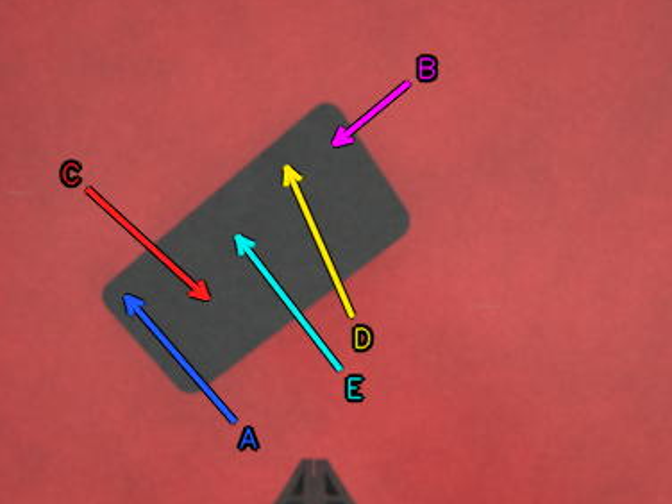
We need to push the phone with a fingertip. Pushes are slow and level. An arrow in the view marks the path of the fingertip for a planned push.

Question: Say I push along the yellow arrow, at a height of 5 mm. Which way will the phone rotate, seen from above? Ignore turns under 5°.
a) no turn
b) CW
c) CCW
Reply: c

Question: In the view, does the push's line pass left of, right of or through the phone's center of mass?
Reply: Right of it

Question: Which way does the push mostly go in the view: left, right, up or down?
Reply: up
